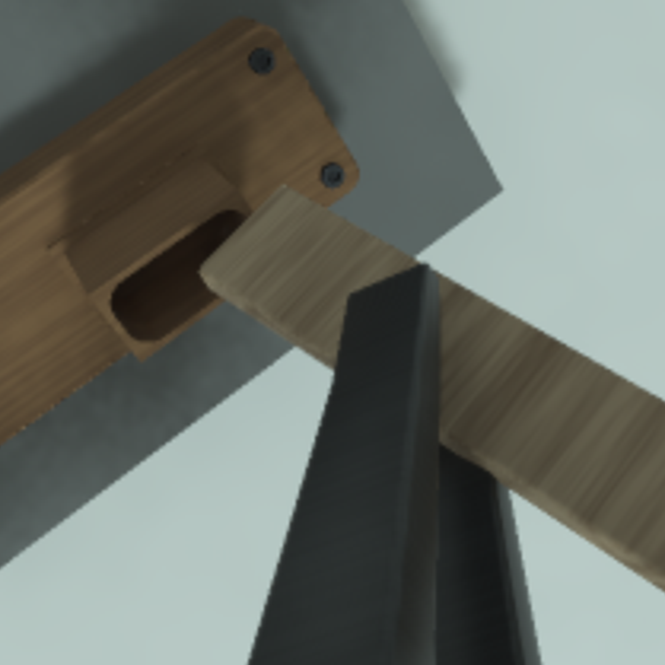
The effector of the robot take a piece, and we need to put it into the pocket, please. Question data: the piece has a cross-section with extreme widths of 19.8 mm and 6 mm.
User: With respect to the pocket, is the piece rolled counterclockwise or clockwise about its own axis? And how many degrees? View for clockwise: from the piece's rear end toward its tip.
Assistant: 1.3° counterclockwise
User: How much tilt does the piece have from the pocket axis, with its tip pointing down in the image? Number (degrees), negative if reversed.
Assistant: -13.1
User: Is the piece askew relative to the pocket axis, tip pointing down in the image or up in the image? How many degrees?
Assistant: 13.1° up
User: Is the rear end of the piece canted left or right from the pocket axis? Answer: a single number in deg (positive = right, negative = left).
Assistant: 24.1
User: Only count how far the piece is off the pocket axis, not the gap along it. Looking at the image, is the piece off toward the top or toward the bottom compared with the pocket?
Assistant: It's off toward the top of the image.
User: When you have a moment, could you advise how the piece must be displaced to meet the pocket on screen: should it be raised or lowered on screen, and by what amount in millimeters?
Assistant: Lowered, 7.4 mm
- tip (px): (247, 236)
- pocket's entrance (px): (189, 276)
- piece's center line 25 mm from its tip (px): (362, 306)
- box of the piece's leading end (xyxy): [196, 181, 294, 291]
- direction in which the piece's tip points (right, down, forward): [-0.75, -0.41, 0.52]
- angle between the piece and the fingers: 49.0°
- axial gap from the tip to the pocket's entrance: 5.8 mm
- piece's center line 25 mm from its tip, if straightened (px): (302, 288)
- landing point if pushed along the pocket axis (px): (236, 225)
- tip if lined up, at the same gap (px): (199, 288)
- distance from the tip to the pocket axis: 11.0 mm
